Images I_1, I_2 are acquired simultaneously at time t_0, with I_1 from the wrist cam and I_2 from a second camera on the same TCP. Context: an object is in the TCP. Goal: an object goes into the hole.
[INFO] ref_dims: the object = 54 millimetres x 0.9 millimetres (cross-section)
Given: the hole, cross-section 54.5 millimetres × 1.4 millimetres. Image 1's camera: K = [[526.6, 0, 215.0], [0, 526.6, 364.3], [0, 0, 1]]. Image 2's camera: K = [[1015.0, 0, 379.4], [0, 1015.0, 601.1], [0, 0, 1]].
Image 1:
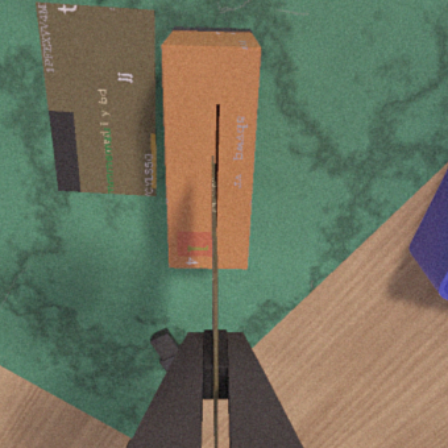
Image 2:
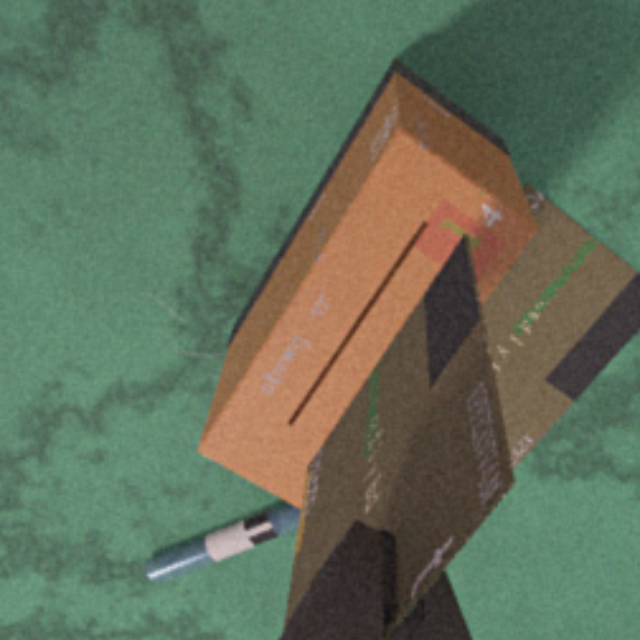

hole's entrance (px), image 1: [216, 179]
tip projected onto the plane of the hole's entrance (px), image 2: [381, 297]
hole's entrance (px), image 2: [353, 329]
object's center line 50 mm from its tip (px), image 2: [378, 495]
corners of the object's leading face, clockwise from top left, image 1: [211, 160], [214, 159], [214, 298], [212, 298]

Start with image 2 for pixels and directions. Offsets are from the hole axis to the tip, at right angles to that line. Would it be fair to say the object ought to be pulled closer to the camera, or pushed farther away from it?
pushed

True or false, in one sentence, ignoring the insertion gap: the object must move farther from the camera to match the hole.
True, it must move farther from the camera.
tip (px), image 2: [382, 359]
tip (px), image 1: [213, 234]
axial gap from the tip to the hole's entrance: 32.8 mm
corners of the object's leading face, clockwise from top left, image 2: [459, 239], [463, 242], [314, 462], [310, 460]
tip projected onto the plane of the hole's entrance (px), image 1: [213, 202]
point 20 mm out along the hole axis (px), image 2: [351, 367]
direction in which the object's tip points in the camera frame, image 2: [0.01, -0.59, 0.81]
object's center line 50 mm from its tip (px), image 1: [214, 304]

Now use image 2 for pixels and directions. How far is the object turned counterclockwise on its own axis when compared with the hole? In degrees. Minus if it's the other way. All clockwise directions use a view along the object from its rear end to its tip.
1
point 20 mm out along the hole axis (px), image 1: [216, 196]
